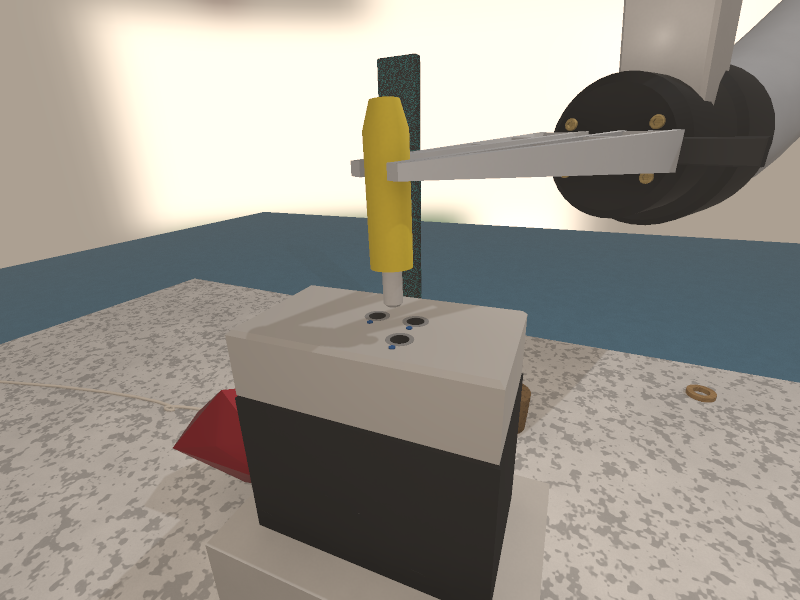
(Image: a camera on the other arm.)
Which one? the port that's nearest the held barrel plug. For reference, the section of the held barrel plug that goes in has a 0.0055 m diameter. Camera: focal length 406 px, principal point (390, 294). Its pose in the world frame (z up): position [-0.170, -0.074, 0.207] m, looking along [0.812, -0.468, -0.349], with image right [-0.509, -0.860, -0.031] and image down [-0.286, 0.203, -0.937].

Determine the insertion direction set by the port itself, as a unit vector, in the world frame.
[0.00, 0.00, -1.00]
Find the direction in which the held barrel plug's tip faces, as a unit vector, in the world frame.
[-0.06, 0.02, -1.00]
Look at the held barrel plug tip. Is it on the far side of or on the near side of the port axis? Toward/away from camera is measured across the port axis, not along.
Near side
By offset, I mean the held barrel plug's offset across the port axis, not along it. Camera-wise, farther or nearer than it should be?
Nearer
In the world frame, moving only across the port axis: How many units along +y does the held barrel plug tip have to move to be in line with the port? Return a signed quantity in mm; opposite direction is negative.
-2
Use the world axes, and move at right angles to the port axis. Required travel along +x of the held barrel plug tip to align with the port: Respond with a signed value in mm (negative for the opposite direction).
0
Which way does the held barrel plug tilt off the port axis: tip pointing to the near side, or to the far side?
Near side
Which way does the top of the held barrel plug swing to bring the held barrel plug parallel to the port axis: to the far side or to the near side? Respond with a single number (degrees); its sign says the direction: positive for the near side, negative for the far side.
3
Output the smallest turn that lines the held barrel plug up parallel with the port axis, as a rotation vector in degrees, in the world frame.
[-1, -3, 0]
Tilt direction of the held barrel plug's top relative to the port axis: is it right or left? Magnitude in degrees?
1° left
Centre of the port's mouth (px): (399, 339)
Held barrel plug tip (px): (393, 305)
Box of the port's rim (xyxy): [389, 335, 409, 343]
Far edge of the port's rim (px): (399, 335)
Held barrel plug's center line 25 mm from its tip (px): (389, 215)
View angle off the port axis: 63°
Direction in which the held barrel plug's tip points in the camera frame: [0.05, 0.95, 0.29]
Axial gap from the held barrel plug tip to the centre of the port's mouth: 11 mm
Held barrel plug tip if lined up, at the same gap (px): (398, 303)
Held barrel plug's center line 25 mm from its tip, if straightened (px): (390, 216)
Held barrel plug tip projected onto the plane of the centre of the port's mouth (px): (394, 341)
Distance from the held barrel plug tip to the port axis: 2 mm
